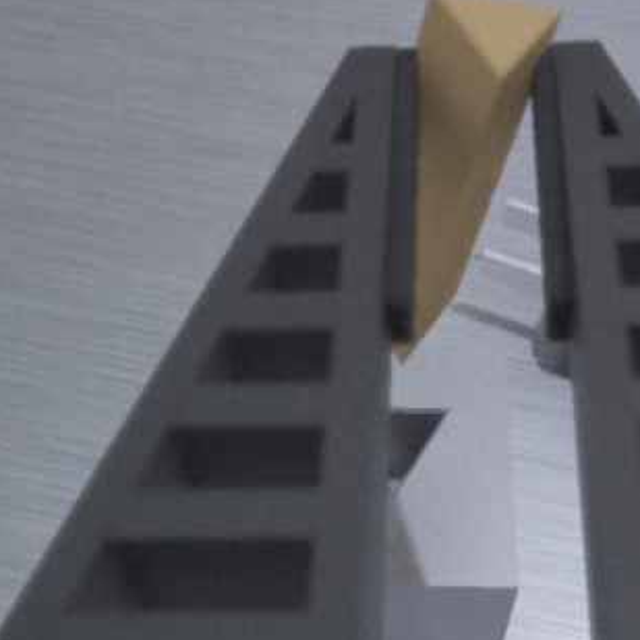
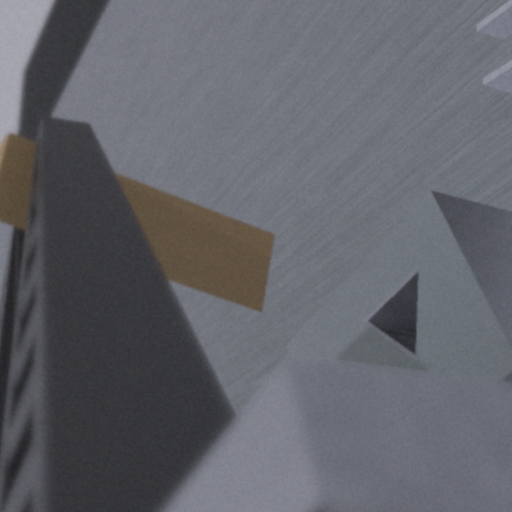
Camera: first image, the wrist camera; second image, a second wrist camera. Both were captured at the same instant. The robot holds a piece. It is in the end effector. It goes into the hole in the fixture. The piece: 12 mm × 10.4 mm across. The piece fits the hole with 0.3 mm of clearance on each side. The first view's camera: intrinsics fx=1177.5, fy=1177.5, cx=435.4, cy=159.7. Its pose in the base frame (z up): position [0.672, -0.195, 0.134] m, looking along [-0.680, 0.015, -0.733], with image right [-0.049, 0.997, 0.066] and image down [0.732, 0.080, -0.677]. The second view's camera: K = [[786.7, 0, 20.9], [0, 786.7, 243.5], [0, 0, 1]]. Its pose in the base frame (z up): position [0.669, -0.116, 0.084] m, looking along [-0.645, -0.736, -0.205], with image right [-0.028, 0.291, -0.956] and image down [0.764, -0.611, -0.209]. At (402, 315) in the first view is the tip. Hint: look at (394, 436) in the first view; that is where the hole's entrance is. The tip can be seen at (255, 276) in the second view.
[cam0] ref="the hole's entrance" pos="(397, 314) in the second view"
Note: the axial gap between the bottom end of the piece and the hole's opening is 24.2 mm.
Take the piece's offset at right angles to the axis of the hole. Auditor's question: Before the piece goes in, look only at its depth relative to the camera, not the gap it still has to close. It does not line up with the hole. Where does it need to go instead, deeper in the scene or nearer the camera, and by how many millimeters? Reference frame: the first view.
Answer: Nearer the camera, 1.5 mm

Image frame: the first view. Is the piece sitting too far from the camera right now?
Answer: Yes

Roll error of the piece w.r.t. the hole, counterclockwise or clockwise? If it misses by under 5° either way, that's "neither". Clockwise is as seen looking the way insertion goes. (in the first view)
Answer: neither

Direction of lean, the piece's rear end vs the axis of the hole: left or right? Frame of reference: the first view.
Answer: Right

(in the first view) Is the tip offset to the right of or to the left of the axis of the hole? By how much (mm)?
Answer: 0.1 mm left

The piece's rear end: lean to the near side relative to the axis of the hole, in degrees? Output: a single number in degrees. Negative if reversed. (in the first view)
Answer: -1.0
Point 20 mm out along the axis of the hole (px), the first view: (401, 347)
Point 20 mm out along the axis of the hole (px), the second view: (282, 289)
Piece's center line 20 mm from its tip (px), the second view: (140, 234)
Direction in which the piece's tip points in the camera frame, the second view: [0.90, 0.31, 0.30]
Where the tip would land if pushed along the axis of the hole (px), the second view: (394, 307)
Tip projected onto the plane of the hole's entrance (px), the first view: (394, 426)

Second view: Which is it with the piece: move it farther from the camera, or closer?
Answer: Move it closer to the camera, 1.1 mm.

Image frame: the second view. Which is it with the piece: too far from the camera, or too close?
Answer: Too far from the camera, 1.1 mm.
